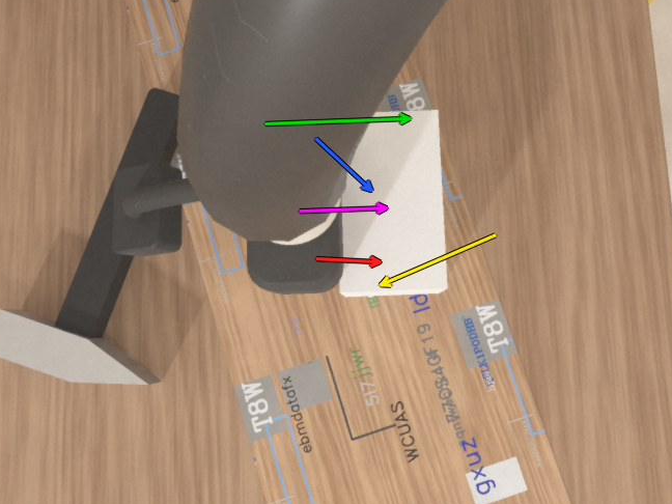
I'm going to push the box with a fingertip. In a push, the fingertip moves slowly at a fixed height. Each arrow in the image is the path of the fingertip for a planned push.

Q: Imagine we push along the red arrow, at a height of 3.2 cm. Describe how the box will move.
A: It slides, and turns counterclockwise by about 20° (seen from above).
